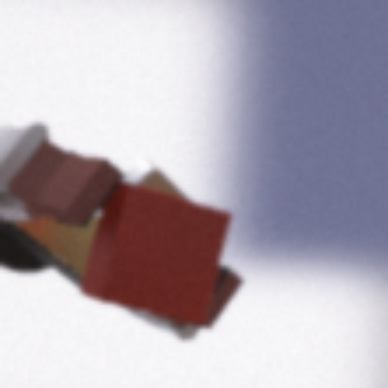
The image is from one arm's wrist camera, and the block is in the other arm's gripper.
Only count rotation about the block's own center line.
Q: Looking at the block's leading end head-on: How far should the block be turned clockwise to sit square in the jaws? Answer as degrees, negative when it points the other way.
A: 24
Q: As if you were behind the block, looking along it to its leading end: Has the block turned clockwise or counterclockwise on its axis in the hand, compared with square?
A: clockwise
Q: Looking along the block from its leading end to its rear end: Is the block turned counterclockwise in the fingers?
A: yes
